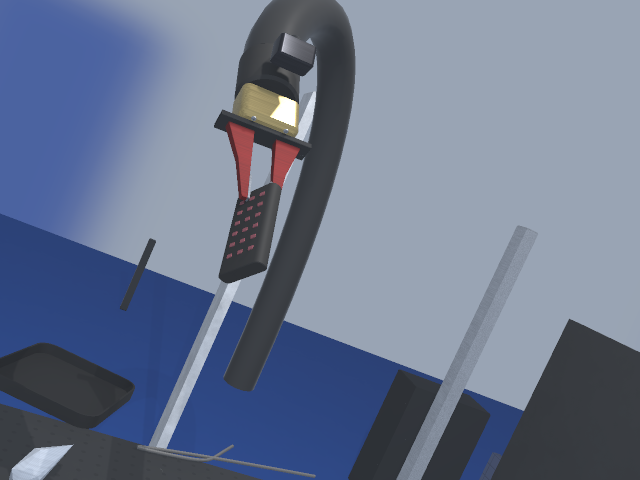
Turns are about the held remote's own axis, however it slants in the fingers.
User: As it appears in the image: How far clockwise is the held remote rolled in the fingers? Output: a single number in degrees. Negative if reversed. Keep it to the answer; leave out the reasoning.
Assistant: 26
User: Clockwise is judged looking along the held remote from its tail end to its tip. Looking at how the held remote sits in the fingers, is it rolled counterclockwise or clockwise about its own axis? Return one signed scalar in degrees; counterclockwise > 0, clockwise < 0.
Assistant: 26
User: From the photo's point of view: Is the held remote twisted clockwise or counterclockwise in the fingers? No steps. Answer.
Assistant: clockwise
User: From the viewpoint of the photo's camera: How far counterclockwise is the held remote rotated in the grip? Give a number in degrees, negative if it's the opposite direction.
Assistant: -26
